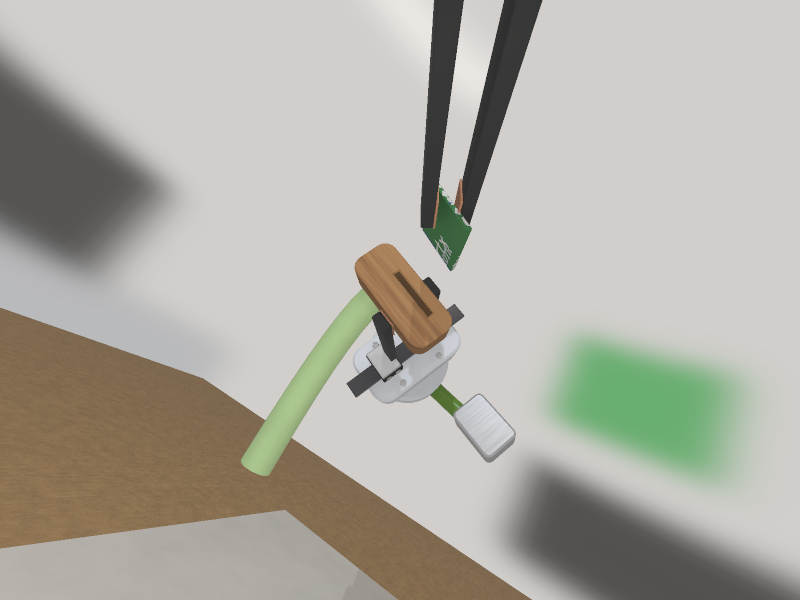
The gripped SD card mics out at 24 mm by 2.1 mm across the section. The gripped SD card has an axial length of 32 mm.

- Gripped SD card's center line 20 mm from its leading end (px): (445, 223)
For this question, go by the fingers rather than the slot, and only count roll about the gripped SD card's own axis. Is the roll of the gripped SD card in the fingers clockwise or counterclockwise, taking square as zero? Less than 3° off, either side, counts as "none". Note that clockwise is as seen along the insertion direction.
Counterclockwise
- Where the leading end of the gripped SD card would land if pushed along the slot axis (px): (437, 253)
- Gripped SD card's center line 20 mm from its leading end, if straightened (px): (442, 226)
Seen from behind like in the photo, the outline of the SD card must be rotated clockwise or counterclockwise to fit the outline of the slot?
counterclockwise
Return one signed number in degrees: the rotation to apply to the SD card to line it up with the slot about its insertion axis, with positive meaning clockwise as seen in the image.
-7
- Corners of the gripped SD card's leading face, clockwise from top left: (422, 230), (426, 228), (454, 269), (450, 271)
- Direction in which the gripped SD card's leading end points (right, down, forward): [-0.06, 0.38, 0.92]
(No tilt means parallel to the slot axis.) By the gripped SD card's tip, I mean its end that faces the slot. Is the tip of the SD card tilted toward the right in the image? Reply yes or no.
no
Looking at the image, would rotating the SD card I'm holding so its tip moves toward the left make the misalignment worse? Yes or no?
Yes
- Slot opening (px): (413, 293)
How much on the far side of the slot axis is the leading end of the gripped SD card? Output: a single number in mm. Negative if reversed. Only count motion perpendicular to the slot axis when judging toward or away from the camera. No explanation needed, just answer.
+20.8
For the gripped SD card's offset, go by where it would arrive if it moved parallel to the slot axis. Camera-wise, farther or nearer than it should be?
Farther
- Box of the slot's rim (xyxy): [393, 270, 432, 316]
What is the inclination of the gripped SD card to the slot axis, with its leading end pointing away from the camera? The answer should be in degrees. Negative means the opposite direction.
-4
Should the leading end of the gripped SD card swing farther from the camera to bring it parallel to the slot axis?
Yes
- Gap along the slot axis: 3.7 mm
